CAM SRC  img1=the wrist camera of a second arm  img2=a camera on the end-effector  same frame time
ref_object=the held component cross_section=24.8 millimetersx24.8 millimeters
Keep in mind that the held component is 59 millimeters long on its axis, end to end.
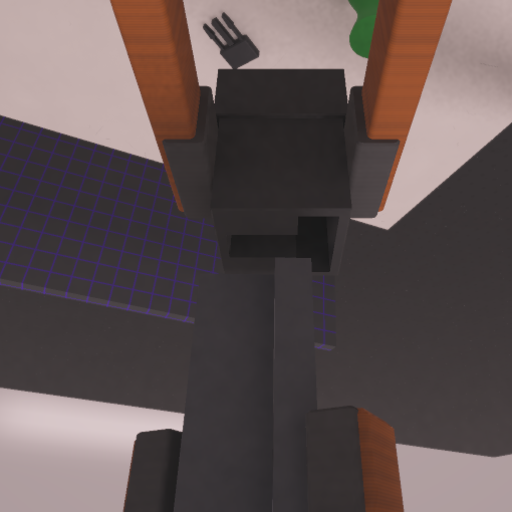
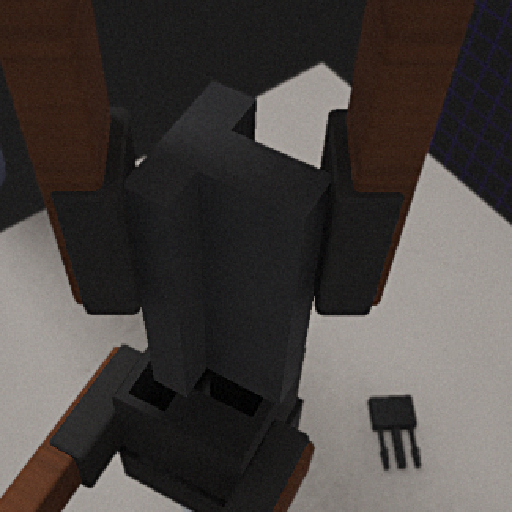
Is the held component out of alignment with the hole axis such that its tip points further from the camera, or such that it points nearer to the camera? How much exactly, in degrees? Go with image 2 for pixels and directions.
0.0°
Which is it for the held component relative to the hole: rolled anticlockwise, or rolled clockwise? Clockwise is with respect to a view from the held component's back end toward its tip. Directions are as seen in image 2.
Clockwise
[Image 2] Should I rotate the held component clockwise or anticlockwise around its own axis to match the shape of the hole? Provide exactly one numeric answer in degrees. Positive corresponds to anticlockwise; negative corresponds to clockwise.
1.7
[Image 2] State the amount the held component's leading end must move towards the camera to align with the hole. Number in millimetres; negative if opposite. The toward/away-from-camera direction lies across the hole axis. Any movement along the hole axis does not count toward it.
-2.7
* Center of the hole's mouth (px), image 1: (281, 246)
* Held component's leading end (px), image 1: (254, 283)
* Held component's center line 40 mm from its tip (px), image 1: (247, 475)
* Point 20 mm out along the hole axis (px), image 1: (281, 323)
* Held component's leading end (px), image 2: (237, 360)
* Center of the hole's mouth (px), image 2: (211, 371)
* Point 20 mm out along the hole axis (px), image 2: (209, 324)
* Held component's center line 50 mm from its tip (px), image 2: (241, 203)
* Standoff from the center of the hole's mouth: 9.9 mm
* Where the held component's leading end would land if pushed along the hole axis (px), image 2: (236, 382)
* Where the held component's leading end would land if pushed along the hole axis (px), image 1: (255, 247)
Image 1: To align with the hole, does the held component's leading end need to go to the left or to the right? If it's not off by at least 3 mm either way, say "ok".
Right
